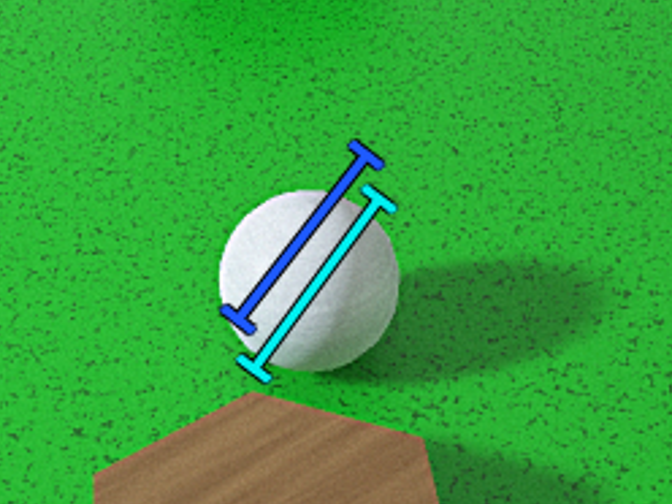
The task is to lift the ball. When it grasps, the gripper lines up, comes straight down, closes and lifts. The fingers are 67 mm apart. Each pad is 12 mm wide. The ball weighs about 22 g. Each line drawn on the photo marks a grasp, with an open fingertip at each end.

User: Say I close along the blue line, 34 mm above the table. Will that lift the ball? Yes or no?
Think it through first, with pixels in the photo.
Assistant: Open fingertips: (238, 319) and (366, 155)
Way in: clear.
The fingers overlap it by 7 mm from their tips.
They meet a corner or a slope.
That's too steep for friction to hold.
Answer: No
